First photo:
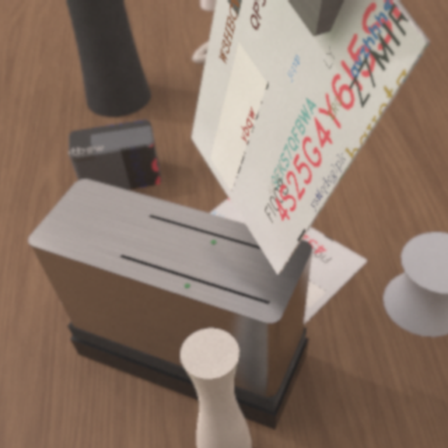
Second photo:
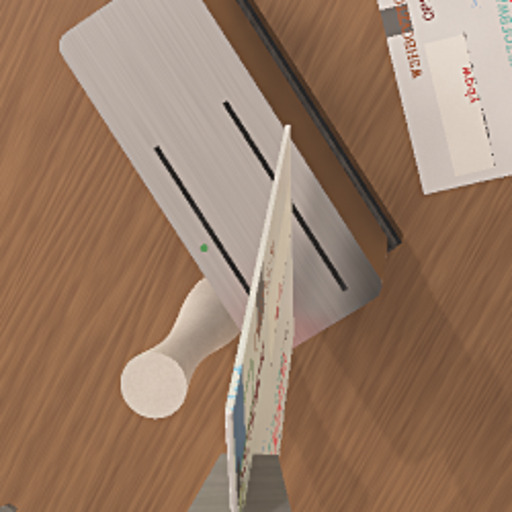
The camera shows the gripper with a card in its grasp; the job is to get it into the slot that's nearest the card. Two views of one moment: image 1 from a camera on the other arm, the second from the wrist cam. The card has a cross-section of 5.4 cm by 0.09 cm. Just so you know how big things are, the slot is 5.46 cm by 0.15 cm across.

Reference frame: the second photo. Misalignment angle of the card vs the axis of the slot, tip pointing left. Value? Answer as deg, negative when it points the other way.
4

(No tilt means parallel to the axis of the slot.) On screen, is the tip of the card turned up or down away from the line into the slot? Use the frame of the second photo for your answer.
up

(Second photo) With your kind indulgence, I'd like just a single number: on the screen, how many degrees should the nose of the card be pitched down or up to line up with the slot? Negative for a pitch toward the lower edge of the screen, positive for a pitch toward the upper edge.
-20°

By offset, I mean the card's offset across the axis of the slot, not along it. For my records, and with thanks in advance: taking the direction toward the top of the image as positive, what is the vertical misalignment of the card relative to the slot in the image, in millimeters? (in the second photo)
-6.2 mm

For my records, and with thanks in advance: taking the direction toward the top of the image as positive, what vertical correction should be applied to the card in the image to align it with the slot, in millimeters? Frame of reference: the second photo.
+6.2 mm

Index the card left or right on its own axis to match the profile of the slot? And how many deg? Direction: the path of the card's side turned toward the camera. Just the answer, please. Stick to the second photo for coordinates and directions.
left, 34°

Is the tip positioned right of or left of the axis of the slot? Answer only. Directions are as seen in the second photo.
right

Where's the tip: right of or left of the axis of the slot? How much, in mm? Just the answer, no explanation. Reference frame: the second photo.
right, 3.6 mm
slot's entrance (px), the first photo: (218, 235)
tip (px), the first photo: (234, 204)
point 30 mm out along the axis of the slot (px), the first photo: (211, 164)
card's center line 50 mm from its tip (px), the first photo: (277, 84)
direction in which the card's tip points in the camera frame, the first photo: [-0.19, 0.31, 0.93]
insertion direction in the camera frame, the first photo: [0.05, 0.54, 0.84]
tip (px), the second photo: (289, 235)
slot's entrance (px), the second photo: (285, 196)
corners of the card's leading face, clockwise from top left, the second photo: (285, 130), (290, 130), (293, 329), (289, 329)
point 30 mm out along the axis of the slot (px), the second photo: (263, 217)
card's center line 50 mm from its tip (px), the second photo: (266, 386)
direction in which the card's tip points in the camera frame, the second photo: [0.02, -0.42, 0.91]
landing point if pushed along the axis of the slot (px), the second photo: (300, 221)
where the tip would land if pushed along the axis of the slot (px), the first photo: (236, 241)

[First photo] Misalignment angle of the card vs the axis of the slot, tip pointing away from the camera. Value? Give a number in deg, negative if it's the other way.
15
